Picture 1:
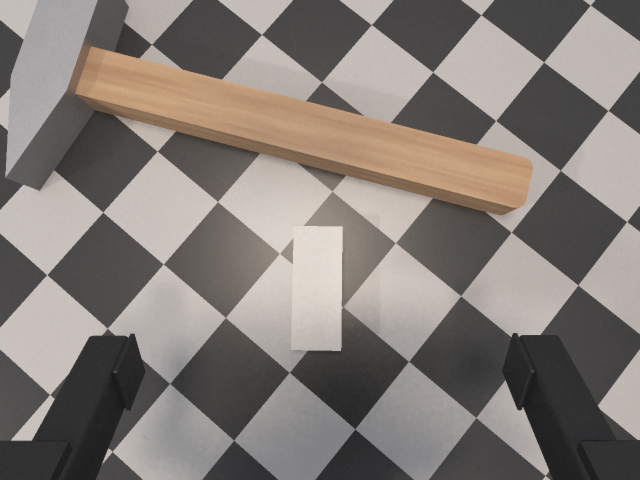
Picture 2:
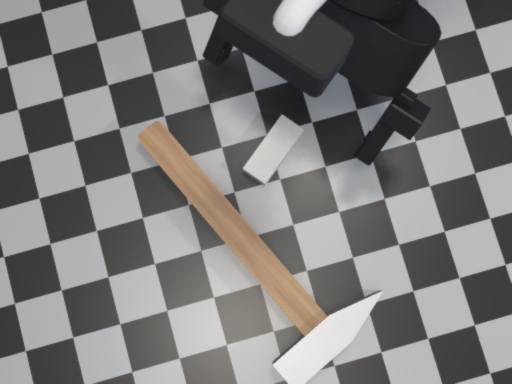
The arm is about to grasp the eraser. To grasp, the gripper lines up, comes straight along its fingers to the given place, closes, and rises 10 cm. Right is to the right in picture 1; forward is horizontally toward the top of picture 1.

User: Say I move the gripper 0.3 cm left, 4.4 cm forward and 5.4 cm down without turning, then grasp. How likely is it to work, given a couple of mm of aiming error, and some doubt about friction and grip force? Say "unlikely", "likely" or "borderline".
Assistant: likely
